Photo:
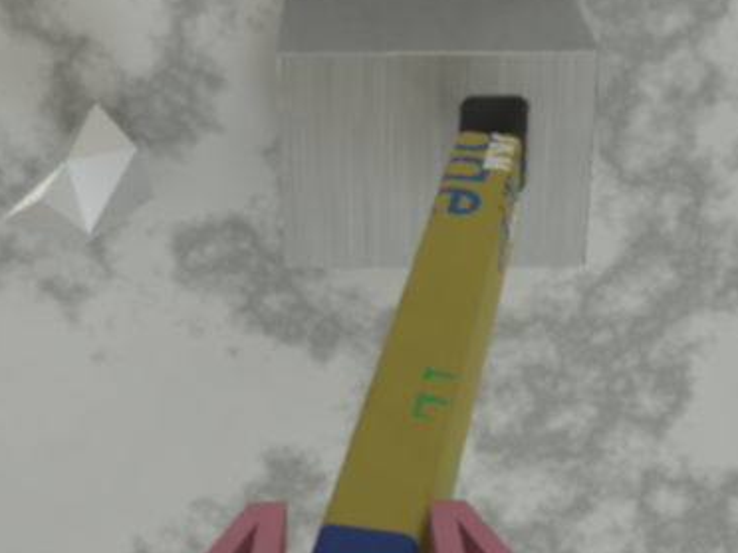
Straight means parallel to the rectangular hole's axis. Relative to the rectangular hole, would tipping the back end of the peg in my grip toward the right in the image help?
Yes

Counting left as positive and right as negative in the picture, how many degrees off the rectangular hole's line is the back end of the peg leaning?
13°

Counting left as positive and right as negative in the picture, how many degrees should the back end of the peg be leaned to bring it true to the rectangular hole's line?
-13°

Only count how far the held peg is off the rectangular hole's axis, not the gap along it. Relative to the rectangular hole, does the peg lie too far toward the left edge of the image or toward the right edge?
It lies too far toward the left edge.
